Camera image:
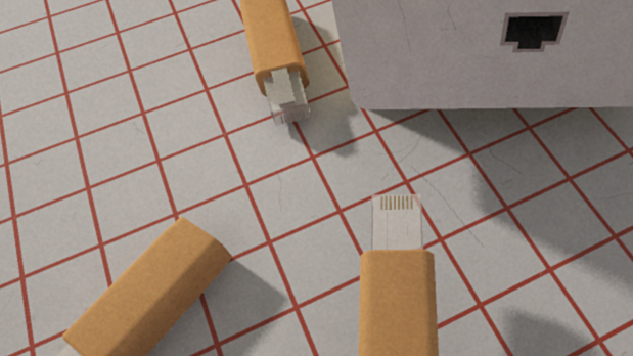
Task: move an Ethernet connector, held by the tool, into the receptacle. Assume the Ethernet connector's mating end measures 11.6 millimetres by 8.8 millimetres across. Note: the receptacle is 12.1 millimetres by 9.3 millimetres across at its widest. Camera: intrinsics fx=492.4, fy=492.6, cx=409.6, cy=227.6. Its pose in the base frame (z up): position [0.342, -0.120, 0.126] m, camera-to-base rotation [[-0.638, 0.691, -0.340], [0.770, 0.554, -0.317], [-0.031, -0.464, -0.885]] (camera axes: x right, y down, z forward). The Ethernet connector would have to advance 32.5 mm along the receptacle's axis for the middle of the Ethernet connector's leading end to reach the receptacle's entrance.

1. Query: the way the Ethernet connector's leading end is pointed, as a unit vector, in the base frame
[-0.76, -0.65, 0.05]

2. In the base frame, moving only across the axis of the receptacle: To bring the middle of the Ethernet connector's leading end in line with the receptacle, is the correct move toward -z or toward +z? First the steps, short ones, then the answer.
Move to the right ≈ 33.9 mm, along [-0.62, 0.77, 0.10]
Move away from the viewer ≈ -19.0 mm, along [-0.06, 0.07, -1.00]
z: 33.9 × 0.1 + -19.0 × -1.0 = 22.4 mm
Answer: +z

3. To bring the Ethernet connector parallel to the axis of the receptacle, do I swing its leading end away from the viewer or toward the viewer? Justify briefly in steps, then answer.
Leading end at (396, 200)
30 mm back along its center line: (398, 323)
If it were straight, that would be at (393, 321)
The difference has a component of 2.5 px away from the viewer
At about 1.54 px/mm, that's 2.5 / 1.54 = 1.6 mm
Its rear end leans asin(1.6 / 30) = 3° that way, so its leading end points toward the viewer
Answer: Away

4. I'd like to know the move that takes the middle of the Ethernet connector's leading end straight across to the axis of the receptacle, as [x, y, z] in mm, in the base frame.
[-20.0, 24.8, 22.2]

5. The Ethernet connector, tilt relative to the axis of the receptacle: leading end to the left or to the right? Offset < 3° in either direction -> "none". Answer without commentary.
none

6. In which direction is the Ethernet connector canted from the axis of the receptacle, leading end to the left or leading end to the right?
Left

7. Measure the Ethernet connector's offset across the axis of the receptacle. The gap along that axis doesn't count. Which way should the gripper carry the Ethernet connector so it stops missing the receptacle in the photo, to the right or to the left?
It should carry it to the right.

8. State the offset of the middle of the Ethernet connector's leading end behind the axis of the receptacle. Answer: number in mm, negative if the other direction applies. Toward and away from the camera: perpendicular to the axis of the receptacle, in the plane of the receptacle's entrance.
19.0

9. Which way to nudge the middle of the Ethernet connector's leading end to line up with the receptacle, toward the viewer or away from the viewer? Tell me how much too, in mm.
Toward, 19.0 mm

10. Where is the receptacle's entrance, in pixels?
(533, 29)

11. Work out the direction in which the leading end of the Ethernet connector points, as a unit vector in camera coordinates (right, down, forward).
[-0.02, -0.91, 0.42]

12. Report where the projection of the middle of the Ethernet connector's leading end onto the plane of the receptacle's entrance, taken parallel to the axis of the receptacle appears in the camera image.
(399, 98)

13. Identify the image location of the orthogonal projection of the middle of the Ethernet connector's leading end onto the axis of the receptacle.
(550, 143)
